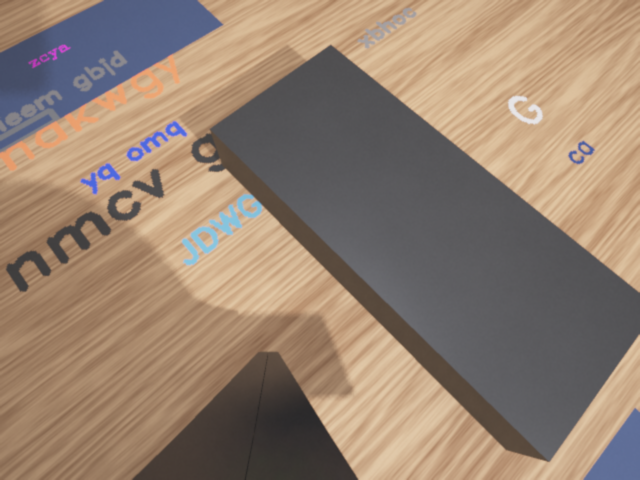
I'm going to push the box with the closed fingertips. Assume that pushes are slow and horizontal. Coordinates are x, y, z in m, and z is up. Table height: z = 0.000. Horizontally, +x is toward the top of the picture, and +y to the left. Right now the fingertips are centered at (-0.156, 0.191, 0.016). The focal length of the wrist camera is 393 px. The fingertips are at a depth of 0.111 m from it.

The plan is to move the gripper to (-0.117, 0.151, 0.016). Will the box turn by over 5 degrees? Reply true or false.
false

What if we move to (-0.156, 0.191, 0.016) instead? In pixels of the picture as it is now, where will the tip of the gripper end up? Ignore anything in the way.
(268, 357)
